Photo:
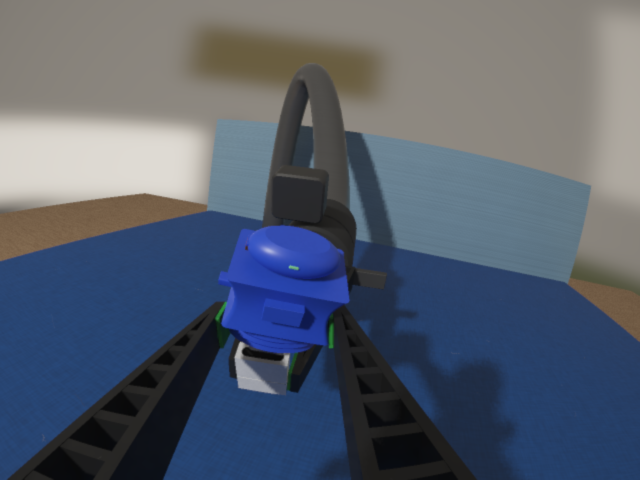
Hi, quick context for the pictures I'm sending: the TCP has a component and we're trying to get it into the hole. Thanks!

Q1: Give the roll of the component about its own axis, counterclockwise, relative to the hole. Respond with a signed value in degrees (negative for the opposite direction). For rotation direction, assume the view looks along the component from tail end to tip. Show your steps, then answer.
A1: Across its tip, its midline runs from (249, 346) to (285, 352)
Matched to the hole, that would run from (249, 344) to (284, 353)
So it's rolled about 5° counterclockwise
Answer: +5
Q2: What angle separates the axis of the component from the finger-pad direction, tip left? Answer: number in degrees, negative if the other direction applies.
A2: +16
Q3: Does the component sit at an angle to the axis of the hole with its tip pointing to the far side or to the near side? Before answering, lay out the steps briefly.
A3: If it were straight, the component would be seen about 41° from end-on
It's seen about 36° from end-on
Its tail end leans 41 - 36 = 5° to the near side, so its tip points to the far side
Answer: far side
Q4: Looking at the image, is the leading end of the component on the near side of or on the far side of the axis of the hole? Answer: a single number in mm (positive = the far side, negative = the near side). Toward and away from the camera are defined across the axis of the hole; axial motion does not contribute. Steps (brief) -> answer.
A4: Tip at (267, 349), hole at (262, 353)
Gap along the axis ≈ 2.7 mm
Pushed straight in, it lands at (267, 353)
Its miss has a component of 0.5 px to the far side
Scale that way ≈ 1.72 px/mm
Offset = 0.5 / 1.72 = 0.3 mm
Answer: +0.3
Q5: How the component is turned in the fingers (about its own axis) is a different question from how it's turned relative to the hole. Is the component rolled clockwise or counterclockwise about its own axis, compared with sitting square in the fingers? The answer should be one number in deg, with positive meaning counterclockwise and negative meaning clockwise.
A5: -1
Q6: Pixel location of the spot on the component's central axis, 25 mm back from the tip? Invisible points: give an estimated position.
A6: (277, 312)
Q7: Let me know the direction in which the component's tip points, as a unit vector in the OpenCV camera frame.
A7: [-0.26, 0.80, 0.53]
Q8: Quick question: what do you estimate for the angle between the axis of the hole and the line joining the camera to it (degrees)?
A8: 40
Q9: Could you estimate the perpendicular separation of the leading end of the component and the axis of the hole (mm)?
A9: 2.0
